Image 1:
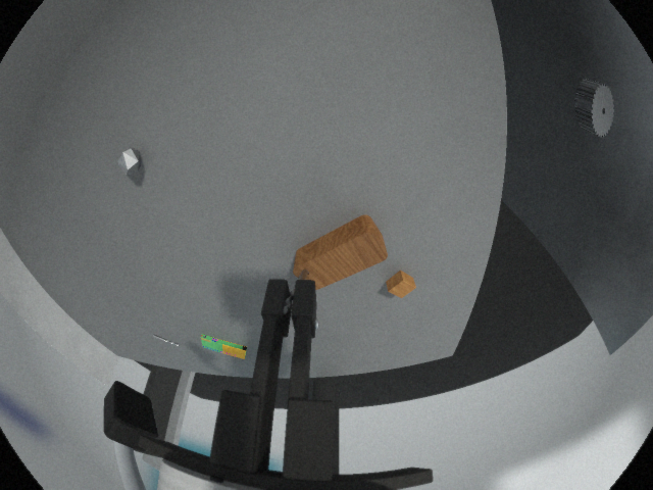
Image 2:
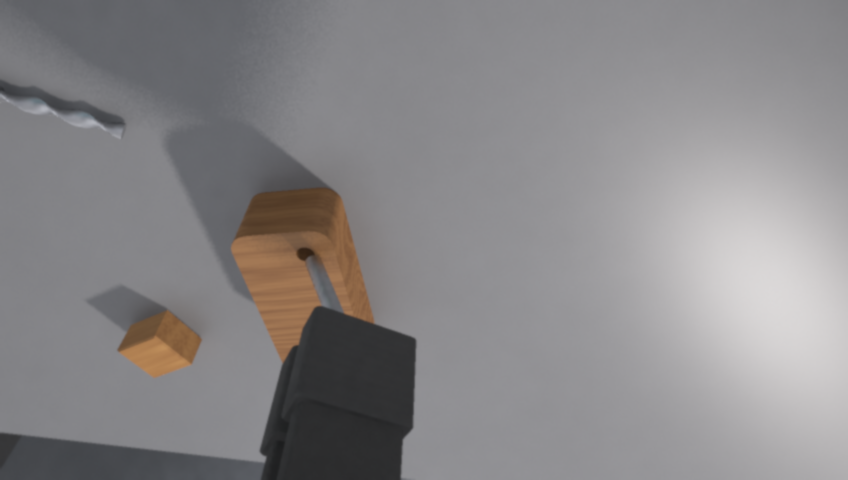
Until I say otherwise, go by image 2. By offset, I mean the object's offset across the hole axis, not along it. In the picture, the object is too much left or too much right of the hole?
Too much right
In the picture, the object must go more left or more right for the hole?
More left
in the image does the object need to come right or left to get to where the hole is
left
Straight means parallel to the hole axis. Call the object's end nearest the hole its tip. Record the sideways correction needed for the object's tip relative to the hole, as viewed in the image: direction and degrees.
Right, 27°
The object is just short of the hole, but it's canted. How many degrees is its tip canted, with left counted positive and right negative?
+27°
